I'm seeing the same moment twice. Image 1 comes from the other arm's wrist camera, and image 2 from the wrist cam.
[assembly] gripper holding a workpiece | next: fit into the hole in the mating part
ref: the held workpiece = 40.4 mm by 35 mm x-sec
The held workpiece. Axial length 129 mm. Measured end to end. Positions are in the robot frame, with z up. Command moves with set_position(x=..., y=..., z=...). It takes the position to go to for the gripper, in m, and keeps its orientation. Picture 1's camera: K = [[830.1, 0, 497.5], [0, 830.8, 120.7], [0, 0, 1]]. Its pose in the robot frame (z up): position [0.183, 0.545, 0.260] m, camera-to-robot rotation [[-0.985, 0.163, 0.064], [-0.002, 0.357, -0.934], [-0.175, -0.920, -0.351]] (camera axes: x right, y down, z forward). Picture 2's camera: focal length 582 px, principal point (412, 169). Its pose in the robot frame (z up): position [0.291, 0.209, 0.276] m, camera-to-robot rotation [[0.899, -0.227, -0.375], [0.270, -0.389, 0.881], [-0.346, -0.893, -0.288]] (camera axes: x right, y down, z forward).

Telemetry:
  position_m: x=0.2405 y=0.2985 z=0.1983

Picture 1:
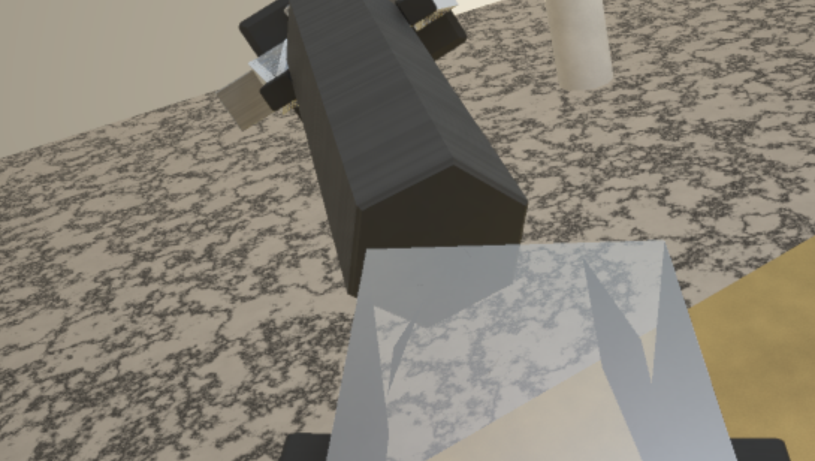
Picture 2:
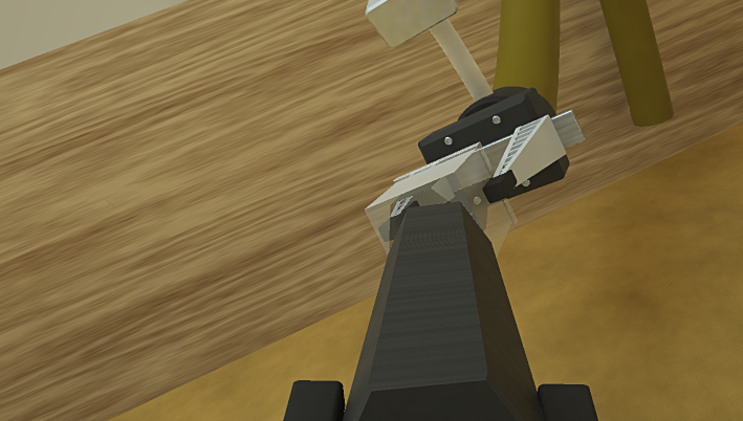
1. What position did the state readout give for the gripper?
x=0.2405 y=0.2985 z=0.1983

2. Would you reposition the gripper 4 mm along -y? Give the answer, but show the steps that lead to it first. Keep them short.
Now at x=0.2405 y=0.2985 z=0.1983
Move by x=0.0000 y=-0.0040 z=0.0000
x: 0.2405 + 0.0000 = 0.2405
y: 0.2985 - 0.0040 = 0.2945
z: 0.1983 + 0.0000 = 0.1983
=> set_position(x=0.2405, y=0.2945, z=0.1983)

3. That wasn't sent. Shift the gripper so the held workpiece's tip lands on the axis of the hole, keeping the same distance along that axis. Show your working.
Now at x=0.2405 y=0.2985 z=0.1983
Move by x=-0.0140 y=-0.0002 z=-0.0018
x: 0.2405 - 0.0140 = 0.2265
y: 0.2985 - 0.0002 = 0.2983
z: 0.1983 - 0.0018 = 0.1965
=> set_position(x=0.2265, y=0.2983, z=0.1965)
